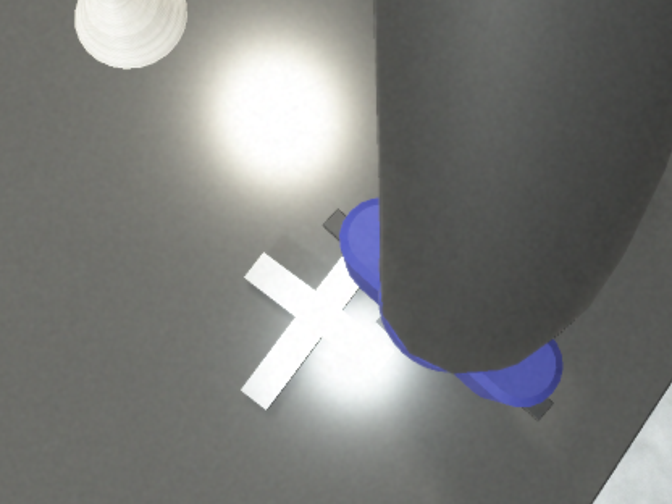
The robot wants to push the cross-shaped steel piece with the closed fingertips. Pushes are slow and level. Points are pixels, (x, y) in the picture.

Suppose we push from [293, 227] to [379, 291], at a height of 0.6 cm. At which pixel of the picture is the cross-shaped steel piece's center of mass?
[319, 314]

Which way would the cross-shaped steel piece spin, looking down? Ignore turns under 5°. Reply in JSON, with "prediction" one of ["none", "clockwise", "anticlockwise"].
{"prediction": "clockwise"}
